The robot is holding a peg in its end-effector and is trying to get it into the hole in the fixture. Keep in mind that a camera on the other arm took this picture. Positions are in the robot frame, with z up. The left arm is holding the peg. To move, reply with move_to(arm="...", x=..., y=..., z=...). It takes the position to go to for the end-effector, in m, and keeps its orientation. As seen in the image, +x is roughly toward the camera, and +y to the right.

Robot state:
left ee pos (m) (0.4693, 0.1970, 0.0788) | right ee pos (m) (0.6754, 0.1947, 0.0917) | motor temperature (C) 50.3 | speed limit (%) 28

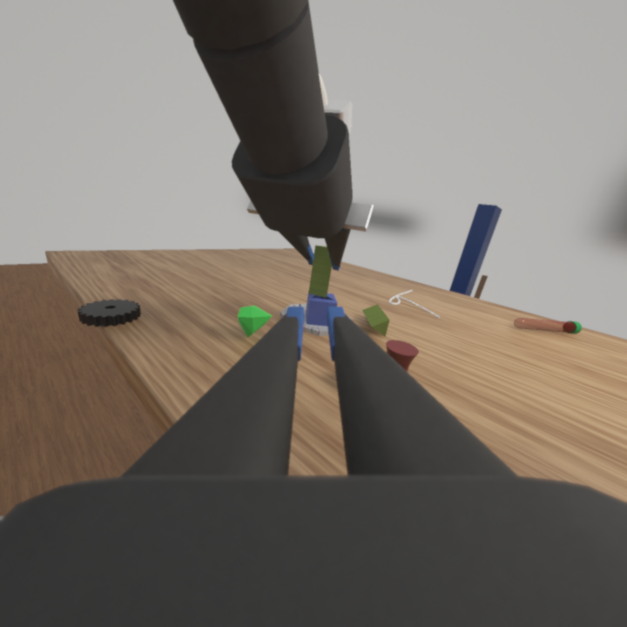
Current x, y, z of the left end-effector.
(0.4693, 0.1970, 0.0788)
